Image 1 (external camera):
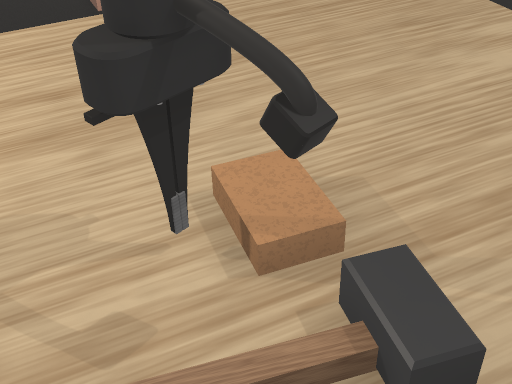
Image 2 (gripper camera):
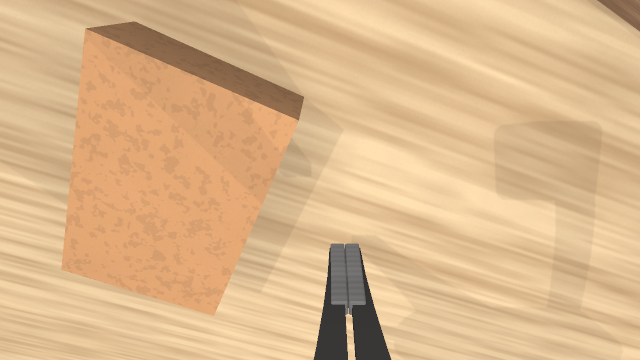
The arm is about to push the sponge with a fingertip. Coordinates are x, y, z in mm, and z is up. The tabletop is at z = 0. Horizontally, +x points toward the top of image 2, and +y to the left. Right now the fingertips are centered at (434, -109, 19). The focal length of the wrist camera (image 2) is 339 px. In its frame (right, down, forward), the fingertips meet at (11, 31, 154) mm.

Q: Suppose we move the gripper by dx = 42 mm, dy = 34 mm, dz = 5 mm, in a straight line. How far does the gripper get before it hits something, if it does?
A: About 40 mm

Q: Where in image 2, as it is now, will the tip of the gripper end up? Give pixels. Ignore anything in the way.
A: (259, 171)

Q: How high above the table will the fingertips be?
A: 24 mm
